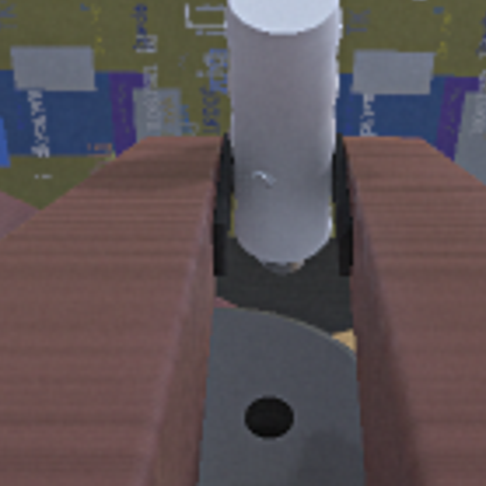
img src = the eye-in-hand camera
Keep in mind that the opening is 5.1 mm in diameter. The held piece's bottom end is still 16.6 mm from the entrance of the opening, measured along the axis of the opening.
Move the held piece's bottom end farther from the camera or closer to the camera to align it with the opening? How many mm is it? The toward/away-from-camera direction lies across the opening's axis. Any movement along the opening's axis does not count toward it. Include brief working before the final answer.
Tip at [282, 255], opening at [269, 417]
Gap along the axis ≈ 16.6 mm
Pushed straight in, it lands at [277, 360]
Its miss has a component of 57.4 px farther from the camera
Scale that way ≈ 7.87 px/mm
Offset = 57.4 / 7.87 = 7.3 mm
Final answer: 7.3 mm closer

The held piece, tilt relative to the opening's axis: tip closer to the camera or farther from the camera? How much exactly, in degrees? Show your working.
Tip at [282, 255]
30 mm back along its center line: [283, 32]
If it were straight, that would be at [294, 7]
The difference has a component of 23.9 px closer to the camera
At about 7.79 px/mm, that's 23.9 / 7.79 = 3.1 mm
Its rear end leans asin(3.1 / 30) = 6° that way, so its tip points farther from the camera
Final answer: 6 degrees farther

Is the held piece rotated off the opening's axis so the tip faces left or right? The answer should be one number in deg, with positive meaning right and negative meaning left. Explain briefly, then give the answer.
Tip at [282, 255]
30 mm back along its center line: [283, 32]
If it were straight, that would be at [294, 7]
The difference has a component of 10.1 px left
At about 12.53 px/mm, that's 10.1 / 12.53 = 0.8 mm
Its rear end leans asin(0.8 / 30) = 2° that way, so its tip points right
Final answer: +2
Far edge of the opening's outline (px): [270, 396]
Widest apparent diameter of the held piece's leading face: 46 px
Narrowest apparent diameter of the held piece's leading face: 37 px
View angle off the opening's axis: 35 degrees
